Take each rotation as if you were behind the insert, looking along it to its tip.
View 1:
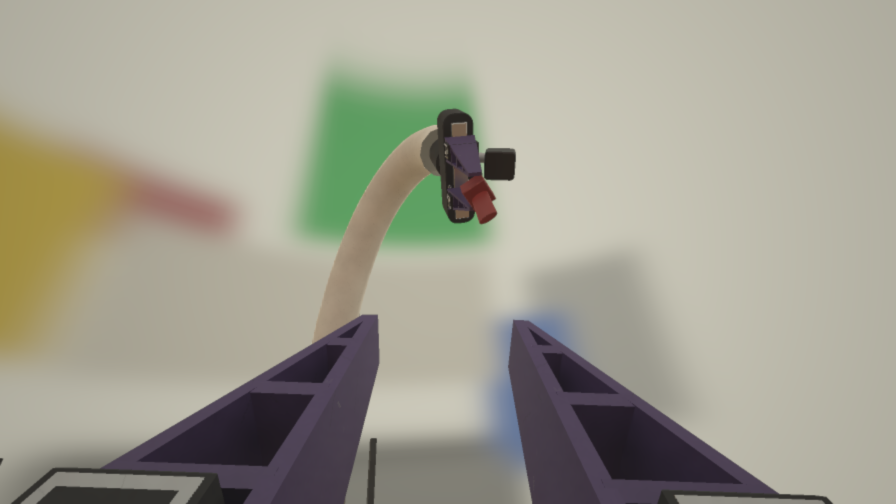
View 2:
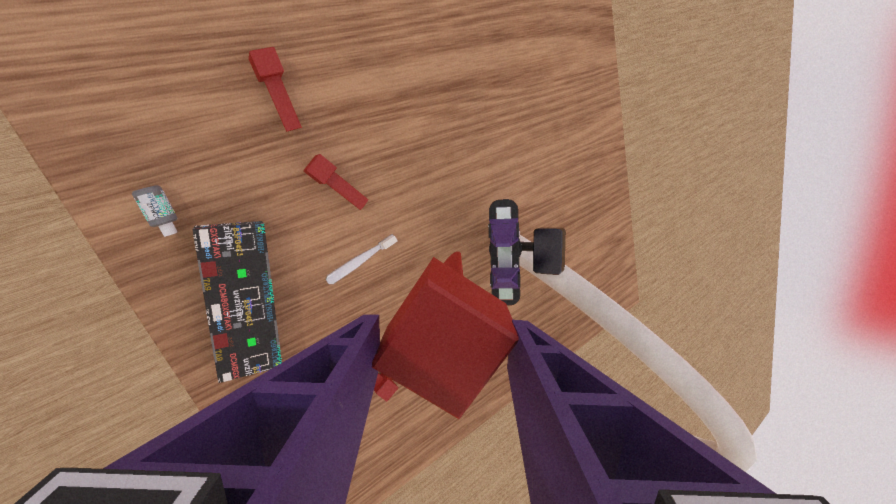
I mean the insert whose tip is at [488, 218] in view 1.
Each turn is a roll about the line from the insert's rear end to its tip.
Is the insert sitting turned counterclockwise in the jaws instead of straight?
No
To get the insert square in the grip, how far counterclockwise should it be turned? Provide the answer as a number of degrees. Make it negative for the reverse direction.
31
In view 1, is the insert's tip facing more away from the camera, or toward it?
Toward
